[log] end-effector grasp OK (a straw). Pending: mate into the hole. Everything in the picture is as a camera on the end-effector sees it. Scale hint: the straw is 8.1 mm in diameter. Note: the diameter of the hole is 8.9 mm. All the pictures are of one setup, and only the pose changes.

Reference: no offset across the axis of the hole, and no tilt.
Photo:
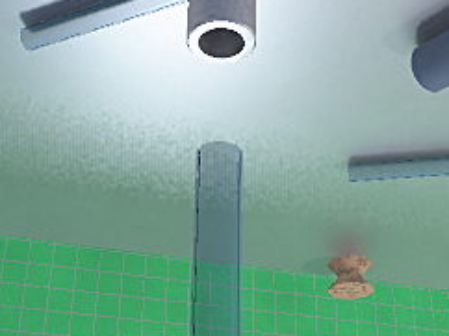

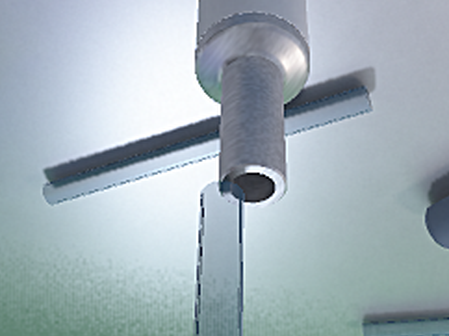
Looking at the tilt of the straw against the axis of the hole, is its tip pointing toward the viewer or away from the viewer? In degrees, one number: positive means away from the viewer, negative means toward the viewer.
0
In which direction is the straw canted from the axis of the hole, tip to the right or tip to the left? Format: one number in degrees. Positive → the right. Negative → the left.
0
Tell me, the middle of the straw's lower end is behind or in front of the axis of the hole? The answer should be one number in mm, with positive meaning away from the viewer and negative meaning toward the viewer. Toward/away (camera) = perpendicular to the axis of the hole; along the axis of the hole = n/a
-0.2
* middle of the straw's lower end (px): x=222, y=194
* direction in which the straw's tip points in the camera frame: [0.03, -0.79, 0.62]

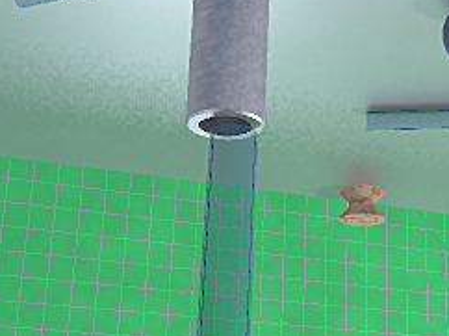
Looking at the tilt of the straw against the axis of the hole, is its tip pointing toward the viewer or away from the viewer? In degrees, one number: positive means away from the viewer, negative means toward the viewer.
5
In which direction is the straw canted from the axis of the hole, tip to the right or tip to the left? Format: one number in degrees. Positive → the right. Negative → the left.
0
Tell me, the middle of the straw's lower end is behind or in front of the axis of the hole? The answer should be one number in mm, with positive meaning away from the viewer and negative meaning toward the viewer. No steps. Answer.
-0.1
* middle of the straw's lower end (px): x=234, y=134
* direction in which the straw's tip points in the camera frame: [0.06, -0.95, 0.32]

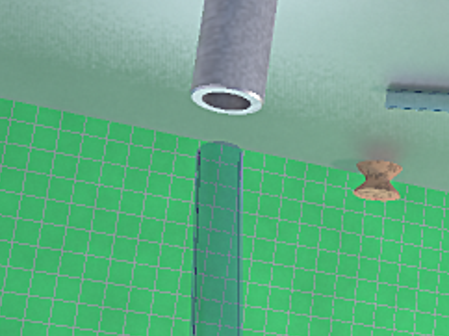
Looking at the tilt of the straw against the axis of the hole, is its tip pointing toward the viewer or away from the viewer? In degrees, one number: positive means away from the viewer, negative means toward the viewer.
15
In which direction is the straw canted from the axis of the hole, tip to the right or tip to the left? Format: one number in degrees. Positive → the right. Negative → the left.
-6
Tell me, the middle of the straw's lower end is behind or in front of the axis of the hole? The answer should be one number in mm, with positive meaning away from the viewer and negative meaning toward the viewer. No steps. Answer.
0.0
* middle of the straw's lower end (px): x=219, y=153
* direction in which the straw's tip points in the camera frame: [0.02, -0.90, 0.43]

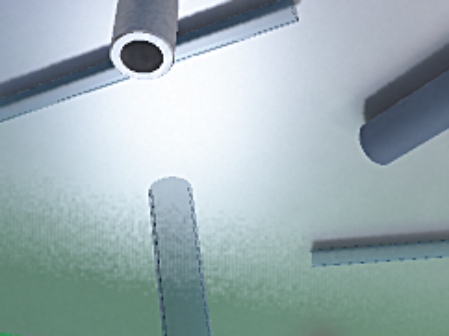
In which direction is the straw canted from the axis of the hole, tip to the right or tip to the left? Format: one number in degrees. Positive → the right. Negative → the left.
-9
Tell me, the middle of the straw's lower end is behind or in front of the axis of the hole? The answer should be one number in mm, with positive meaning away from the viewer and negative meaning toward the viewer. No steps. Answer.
6.1
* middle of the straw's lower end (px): x=170, y=190
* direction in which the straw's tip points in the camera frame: [-0.13, -0.80, 0.59]

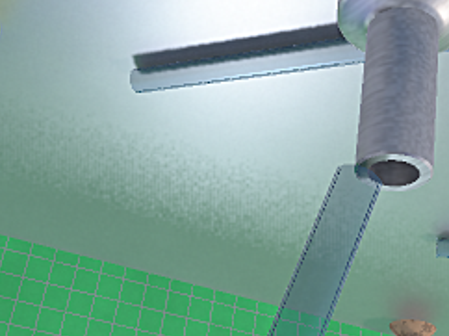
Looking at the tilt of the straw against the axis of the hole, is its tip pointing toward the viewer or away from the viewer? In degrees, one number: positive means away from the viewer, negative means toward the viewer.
2
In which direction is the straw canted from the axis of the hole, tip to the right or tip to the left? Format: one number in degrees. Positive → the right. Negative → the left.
14
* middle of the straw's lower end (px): x=358, y=178
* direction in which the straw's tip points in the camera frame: [0.40, -0.83, 0.40]

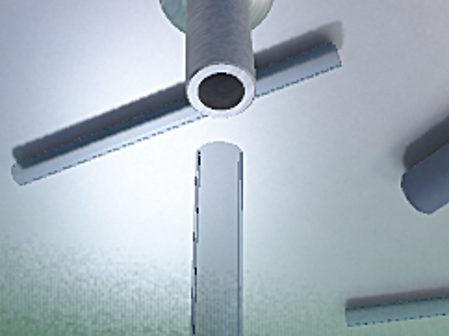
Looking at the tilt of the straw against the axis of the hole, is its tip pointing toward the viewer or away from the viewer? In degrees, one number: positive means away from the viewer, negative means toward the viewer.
-16
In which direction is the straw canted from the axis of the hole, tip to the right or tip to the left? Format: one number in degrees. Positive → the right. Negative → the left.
3
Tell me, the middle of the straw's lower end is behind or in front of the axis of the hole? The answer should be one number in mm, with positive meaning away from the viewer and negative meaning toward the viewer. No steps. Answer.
1.9
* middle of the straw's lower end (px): x=219, y=153
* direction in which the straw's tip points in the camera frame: [0.02, -0.90, 0.43]

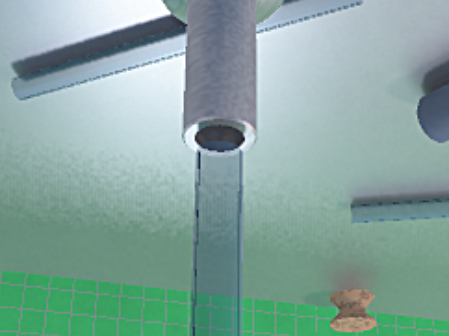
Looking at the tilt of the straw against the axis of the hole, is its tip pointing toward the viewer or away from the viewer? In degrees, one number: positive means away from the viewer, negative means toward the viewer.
0
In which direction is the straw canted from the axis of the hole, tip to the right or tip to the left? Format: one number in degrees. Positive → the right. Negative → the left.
0
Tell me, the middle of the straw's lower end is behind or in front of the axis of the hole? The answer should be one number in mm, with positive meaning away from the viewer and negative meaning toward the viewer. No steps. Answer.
0.3
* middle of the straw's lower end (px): x=219, y=153
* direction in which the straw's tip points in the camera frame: [0.02, -0.90, 0.43]
